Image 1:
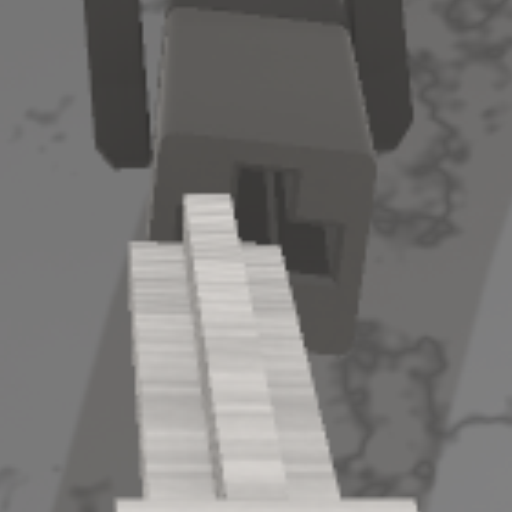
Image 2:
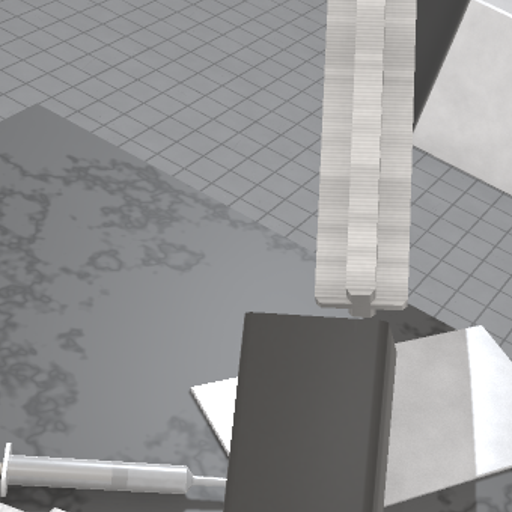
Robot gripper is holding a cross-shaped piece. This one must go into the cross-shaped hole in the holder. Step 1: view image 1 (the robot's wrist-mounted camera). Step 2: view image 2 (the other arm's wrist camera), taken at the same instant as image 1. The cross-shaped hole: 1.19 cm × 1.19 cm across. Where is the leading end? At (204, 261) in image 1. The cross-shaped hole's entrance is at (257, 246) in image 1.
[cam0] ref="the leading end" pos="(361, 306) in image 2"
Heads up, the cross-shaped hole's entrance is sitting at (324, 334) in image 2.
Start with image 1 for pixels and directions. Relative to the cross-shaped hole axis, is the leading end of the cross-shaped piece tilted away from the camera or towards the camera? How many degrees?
Towards, 0.2°

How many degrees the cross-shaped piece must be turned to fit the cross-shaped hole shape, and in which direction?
4.2° clockwise

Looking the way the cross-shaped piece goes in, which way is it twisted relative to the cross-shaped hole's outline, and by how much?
Counterclockwise, 4.2°
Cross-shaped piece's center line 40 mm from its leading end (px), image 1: (237, 480)
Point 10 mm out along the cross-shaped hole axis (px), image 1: (260, 290)
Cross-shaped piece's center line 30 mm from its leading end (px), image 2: (369, 77)
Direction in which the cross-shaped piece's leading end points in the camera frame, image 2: [-0.03, 0.99, -0.16]
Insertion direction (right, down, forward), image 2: [-0.09, 0.98, -0.16]
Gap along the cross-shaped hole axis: 3.9 mm
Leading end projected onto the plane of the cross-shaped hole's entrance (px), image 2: (358, 337)
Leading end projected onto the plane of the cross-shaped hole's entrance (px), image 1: (204, 245)
